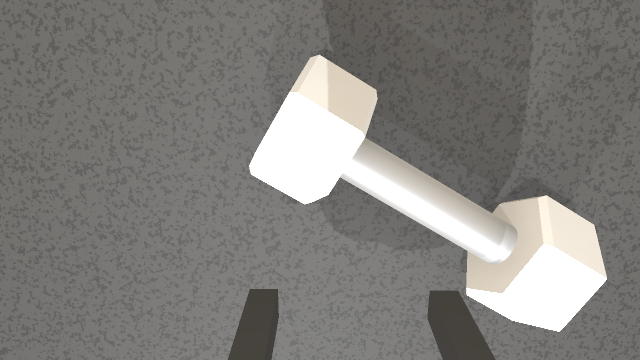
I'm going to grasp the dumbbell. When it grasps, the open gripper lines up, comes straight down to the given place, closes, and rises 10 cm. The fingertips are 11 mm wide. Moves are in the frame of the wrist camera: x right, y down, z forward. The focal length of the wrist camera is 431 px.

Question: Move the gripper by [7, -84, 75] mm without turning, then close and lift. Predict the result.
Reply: A finger hits the dumbbell on the way in.

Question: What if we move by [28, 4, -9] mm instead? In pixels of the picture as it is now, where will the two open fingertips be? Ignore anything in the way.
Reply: [360, 324] and [520, 325]

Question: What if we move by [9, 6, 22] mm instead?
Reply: [306, 302] and [437, 303]
